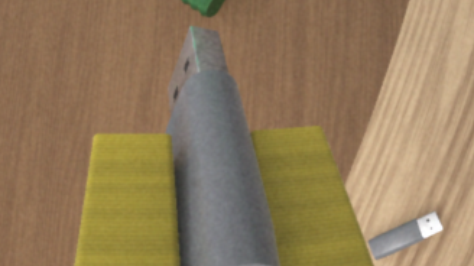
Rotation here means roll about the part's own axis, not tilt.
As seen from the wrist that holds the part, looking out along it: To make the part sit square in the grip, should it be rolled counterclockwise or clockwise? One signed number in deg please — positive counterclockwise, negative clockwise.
14.3
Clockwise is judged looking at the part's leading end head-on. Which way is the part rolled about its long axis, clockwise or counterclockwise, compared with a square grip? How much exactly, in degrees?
counterclockwise, 14.3 degrees
